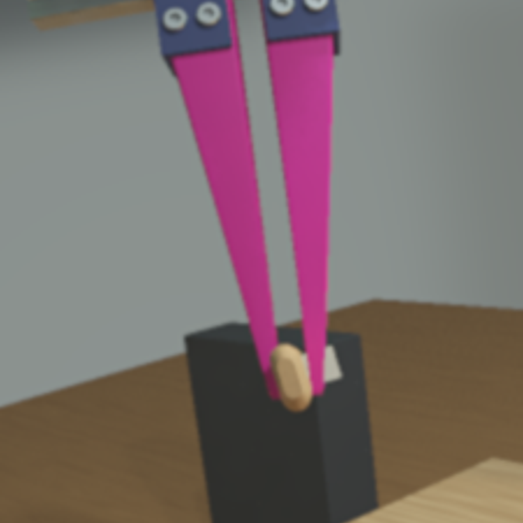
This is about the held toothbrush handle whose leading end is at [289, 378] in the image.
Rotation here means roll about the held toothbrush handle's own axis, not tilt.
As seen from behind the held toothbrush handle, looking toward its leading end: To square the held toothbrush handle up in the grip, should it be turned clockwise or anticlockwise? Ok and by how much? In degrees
Anticlockwise, 11 deg
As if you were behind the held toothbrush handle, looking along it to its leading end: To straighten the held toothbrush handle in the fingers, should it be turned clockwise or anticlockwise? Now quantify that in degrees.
Anticlockwise, 11 deg
